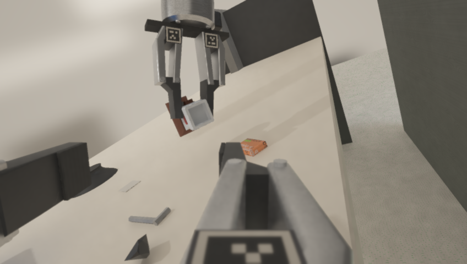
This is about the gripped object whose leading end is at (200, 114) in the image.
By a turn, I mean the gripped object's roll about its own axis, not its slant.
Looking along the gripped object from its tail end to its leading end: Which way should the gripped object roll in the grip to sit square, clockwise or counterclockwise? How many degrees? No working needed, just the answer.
22 deg counterclockwise
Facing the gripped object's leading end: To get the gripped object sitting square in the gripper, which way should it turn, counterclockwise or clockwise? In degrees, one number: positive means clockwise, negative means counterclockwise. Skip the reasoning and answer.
22
